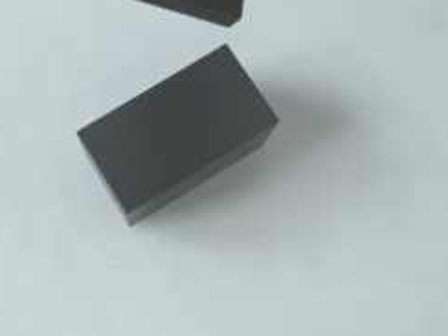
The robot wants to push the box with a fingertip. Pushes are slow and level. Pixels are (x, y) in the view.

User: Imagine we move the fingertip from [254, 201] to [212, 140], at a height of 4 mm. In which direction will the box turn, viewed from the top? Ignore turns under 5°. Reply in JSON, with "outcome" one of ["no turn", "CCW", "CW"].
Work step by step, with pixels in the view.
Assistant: In the view, it goes mostly up.
The center of mass is at [175, 139]. Projected to the push's height, it's at [174, 149].
The push's line passes right of the center of mass.
Pushing up, right of the center of mass, turns it counterclockwise.
Answer: {"outcome": "CCW"}
